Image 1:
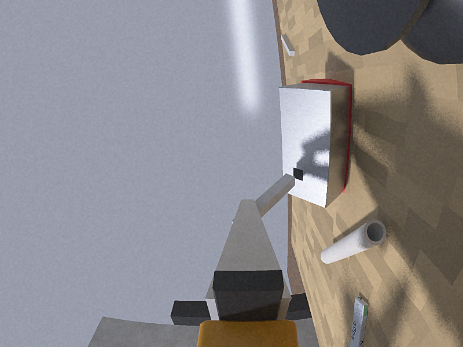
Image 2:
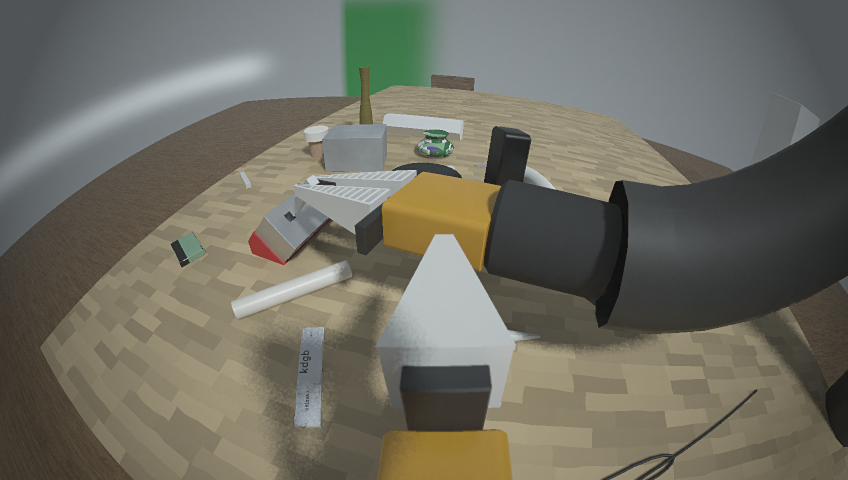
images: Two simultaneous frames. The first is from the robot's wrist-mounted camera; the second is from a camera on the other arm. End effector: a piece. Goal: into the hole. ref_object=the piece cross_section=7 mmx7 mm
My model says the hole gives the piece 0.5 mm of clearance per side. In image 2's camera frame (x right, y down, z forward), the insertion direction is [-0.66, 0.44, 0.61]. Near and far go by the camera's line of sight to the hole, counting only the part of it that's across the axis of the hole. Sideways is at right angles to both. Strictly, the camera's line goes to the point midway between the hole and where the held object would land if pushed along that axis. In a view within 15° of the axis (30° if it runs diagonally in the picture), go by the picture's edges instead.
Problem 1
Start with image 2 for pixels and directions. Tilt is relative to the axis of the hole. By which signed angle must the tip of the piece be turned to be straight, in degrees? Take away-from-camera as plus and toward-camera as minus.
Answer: -10°

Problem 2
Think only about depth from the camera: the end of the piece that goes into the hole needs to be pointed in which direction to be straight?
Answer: Toward the camera

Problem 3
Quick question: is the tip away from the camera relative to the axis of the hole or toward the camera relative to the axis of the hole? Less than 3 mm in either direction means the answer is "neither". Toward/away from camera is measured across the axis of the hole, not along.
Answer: neither

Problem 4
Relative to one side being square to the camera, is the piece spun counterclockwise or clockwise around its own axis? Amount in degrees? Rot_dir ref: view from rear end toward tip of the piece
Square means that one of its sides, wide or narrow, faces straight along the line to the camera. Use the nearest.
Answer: Hard to tell from this view: probably between 42° clockwise and 6° clockwise. A closer look or another angle would help.

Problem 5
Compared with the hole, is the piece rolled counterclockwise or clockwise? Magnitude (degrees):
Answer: Unclear from this view: somewhere between 26° clockwise and 2° counterclockwise. A closer look or another angle would help.
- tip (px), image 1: [291, 178]
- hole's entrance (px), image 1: [298, 174]
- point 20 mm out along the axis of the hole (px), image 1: [280, 185]
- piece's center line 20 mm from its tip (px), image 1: [272, 196]
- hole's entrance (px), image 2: [289, 216]
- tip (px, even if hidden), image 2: [294, 211]
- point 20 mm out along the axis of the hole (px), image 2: [298, 203]
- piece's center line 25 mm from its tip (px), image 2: [302, 197]
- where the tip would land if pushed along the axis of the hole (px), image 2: [290, 216]
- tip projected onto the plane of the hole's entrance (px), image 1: [298, 173]

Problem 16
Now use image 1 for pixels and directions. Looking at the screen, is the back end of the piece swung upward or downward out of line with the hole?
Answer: downward

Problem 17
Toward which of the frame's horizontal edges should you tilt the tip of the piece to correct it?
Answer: Toward the bottom edge
